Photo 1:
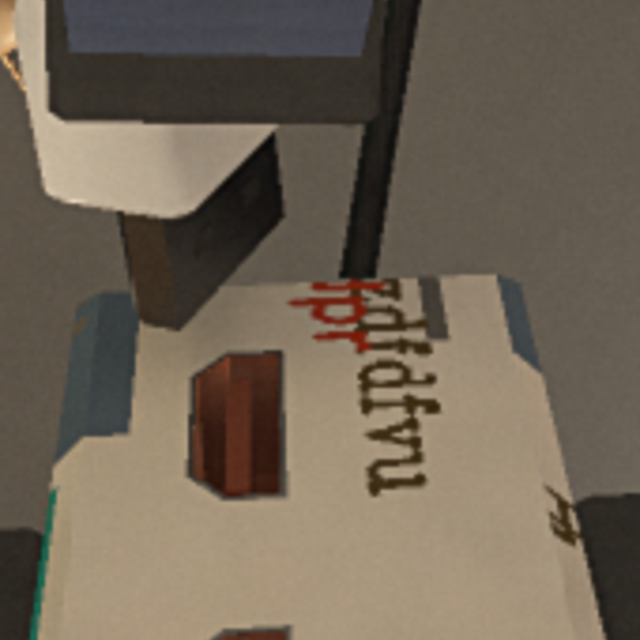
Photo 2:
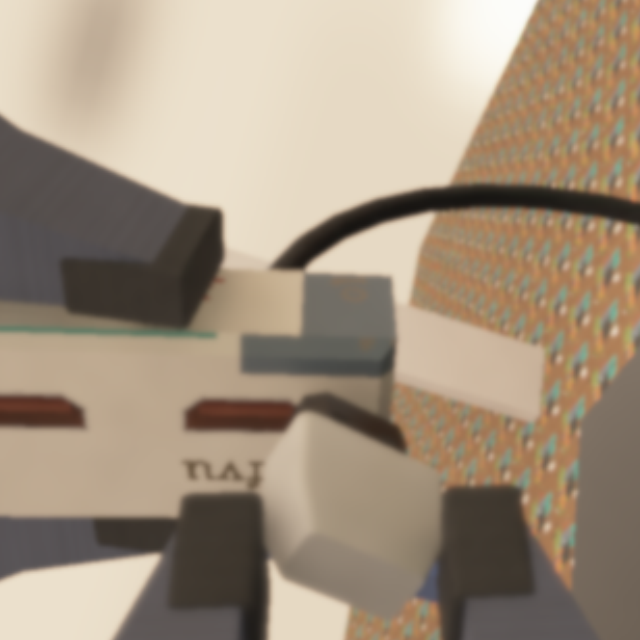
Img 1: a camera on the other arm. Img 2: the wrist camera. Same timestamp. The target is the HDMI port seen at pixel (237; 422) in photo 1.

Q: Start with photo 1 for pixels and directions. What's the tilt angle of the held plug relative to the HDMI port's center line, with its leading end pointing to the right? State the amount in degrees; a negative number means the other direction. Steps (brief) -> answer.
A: Leading end at (203, 269)
10 mm back along its center line: (182, 127)
If it were straight, that would be at (192, 125)
The difference has a component of 10.1 px to the left
At about 16.81 px/mm, that's 10.1 / 16.81 = 0.6 mm
Its rear end leans asin(0.6 / 10) = 3° that way, so its leading end points to the right
Answer: 3

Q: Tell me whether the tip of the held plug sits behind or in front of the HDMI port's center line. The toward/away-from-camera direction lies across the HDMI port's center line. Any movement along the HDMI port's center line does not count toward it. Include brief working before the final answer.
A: Photo 1: leading end at (203, 269), HDMI port at (237, 422)
Photo 2: leading end at (354, 421), HDMI port at (246, 415)
Let g be the gap along the axis, d the offset away from photo 1's camera, and s the offset to the right in photo 1
s ≈ -1.3 mm
In photo 1 it looks 9.7 mm out along the axis: 0.83 g + 0.56 d = 9.7
In photo 2 it looks 12.5 mm across the axis (right is positive): 0.99 d + 0.14 s = 12.5
Solving: g = 3.0 mm, d = 12.8 mm
Answer: behind

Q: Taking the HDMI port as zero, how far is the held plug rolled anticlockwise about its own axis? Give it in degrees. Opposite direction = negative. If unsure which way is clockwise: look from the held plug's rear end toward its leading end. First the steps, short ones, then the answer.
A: Across its leading end, its midline runs from (172, 263) to (235, 274)
Matched to the HDMI port, that would run from (167, 272) to (239, 265)
So it's rolled about 28° clockwise
Answer: -28

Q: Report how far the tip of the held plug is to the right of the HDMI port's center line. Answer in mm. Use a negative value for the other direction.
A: -1.3
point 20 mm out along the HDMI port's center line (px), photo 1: (215, 110)
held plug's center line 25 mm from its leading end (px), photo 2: (352, 569)
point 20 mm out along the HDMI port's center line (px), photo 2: (233, 535)
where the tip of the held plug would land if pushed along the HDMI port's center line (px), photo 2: (354, 405)
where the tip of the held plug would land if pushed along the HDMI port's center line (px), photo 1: (206, 310)
